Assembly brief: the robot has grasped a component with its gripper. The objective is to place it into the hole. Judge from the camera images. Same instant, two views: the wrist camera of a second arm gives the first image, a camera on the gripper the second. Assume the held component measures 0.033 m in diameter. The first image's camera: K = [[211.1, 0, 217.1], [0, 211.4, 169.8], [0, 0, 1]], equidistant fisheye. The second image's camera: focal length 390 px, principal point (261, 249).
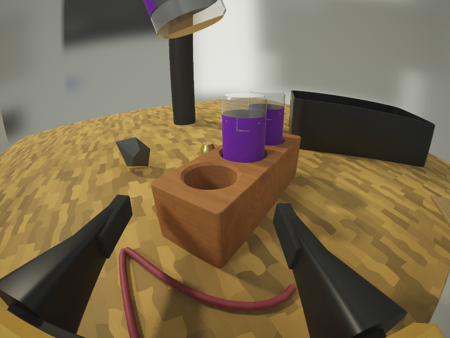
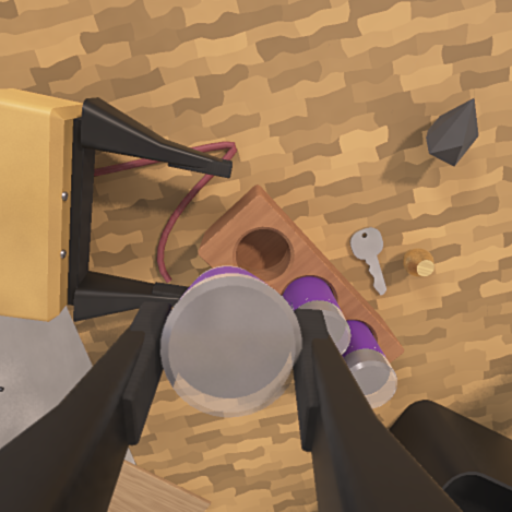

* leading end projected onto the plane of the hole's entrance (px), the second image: (232, 244)
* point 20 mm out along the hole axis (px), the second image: (264, 268)
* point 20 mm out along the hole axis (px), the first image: (209, 144)
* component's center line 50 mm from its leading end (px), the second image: (230, 331)
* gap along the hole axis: 85 mm
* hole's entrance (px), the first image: (210, 173)
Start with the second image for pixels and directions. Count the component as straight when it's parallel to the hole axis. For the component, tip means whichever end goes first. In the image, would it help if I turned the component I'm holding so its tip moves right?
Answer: Yes
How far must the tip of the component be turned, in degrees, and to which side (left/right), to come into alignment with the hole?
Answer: 4.4 degrees, right
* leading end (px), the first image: (193, 25)
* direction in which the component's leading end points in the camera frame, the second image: [-0.11, 0.00, 0.99]
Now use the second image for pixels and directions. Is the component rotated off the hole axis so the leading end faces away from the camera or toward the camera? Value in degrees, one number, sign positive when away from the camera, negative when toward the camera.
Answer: 18.1
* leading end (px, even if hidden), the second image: (226, 306)
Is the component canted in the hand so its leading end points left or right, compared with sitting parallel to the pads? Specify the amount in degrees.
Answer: left, 5.0°
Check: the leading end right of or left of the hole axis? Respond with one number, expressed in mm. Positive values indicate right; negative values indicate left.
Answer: -19
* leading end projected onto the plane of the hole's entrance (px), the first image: (201, 190)
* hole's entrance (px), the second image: (263, 256)
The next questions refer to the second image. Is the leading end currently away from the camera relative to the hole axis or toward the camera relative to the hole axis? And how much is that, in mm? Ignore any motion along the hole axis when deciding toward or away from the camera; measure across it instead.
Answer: toward, 9 mm
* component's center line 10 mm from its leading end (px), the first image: (185, 7)
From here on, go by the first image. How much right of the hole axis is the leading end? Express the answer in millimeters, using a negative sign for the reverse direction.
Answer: -6
